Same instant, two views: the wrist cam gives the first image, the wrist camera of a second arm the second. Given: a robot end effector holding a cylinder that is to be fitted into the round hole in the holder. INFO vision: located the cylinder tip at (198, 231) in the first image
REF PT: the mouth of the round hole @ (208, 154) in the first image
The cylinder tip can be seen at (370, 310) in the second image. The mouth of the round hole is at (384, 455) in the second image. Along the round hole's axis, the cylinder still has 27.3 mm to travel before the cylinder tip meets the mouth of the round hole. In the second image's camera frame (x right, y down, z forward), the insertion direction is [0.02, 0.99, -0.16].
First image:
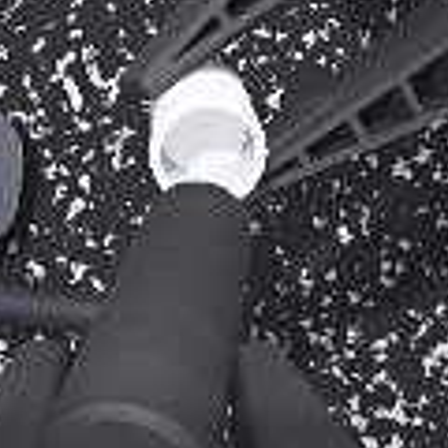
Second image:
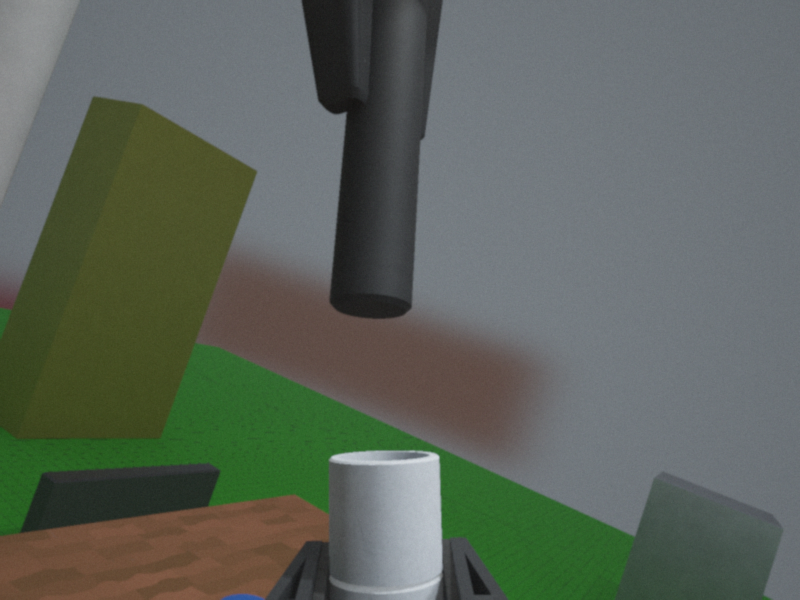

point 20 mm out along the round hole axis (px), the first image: (214, 188)
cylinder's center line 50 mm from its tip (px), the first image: (150, 386)
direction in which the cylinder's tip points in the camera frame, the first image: [0.14, -0.41, 0.90]
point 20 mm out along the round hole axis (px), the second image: (382, 345)
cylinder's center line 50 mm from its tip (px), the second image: (385, 88)
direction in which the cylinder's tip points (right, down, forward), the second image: [-0.06, 0.96, -0.27]
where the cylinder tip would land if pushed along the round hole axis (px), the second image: (372, 453)
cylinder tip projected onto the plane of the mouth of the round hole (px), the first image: (191, 180)
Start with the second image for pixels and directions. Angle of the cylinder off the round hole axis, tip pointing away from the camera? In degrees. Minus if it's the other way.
-6.3
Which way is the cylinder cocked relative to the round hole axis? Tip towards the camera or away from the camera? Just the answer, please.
towards
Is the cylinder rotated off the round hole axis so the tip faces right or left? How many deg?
left, 4.6°
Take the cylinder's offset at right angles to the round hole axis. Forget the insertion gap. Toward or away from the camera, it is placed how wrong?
Too far away from the camera
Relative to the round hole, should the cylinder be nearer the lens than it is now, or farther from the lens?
Nearer
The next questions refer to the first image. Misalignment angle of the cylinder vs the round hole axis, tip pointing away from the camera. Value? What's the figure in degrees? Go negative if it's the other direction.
+1.7
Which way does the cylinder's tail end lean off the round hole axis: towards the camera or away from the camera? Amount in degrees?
towards, 1.7°
